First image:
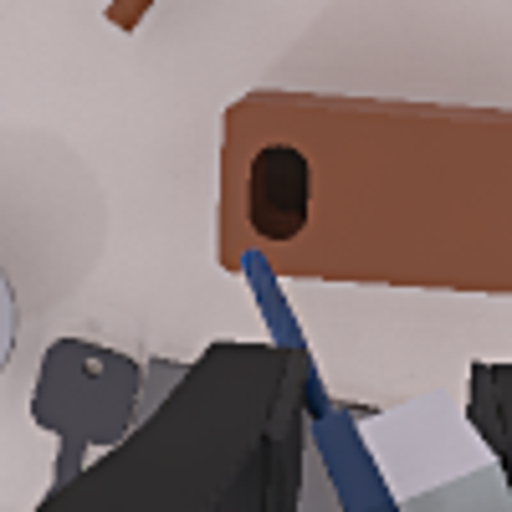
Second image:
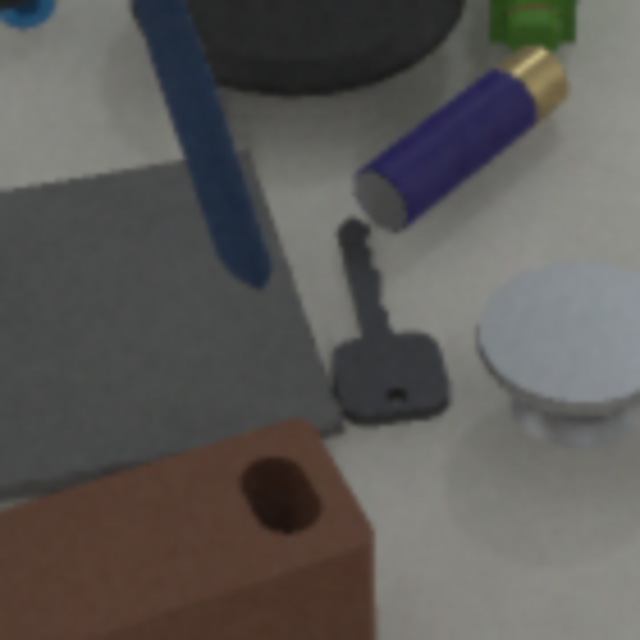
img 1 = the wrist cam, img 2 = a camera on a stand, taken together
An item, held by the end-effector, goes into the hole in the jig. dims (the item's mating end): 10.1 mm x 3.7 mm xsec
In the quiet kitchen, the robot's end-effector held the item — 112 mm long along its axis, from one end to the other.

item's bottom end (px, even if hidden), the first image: (258, 275)
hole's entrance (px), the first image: (278, 193)
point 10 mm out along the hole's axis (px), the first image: (274, 200)
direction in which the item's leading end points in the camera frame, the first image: [-0.20, -0.30, 0.93]
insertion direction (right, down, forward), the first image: [-0.01, -0.27, 0.96]
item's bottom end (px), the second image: (250, 279)
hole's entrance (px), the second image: (280, 494)
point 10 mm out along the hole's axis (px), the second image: (278, 450)
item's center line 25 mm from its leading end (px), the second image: (211, 159)
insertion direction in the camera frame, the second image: [-0.04, 0.74, 0.68]
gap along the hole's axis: 39.9 mm
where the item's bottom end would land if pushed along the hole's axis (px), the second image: (262, 465)
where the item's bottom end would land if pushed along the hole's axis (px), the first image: (277, 233)
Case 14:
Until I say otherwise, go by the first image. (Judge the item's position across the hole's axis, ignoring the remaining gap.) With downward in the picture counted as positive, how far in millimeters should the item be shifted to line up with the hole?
-7.1 mm
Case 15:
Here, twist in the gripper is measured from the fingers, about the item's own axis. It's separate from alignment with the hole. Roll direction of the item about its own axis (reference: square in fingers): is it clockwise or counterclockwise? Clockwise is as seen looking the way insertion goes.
counterclockwise
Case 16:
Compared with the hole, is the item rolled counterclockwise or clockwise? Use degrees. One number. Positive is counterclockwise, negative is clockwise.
25
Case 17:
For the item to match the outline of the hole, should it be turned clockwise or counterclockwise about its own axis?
clockwise
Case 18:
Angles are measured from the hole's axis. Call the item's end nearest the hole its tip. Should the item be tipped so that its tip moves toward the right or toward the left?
Its tip should move toward the right.
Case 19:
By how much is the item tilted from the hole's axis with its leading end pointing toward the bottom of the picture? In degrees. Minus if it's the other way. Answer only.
-2
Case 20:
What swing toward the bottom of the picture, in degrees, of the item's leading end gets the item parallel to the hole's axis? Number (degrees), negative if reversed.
2
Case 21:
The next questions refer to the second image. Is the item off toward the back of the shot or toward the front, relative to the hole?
Toward the back
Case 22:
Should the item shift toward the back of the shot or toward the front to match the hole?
Toward the front
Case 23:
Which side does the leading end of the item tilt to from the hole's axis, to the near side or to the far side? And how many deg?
3° to the far side
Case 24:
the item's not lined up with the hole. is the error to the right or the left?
to the left
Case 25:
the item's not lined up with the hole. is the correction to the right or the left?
to the right
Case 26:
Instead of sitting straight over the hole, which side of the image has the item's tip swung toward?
Right
